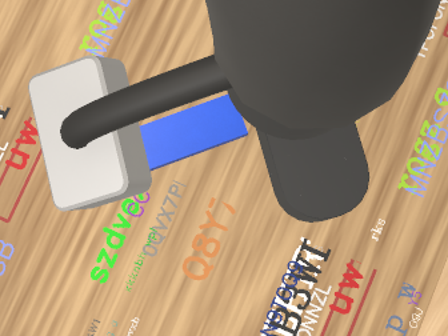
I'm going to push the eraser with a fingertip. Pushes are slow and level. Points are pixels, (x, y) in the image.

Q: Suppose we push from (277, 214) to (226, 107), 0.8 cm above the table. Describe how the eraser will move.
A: It slides, and turns counterclockwise by about 40° (seen from above).
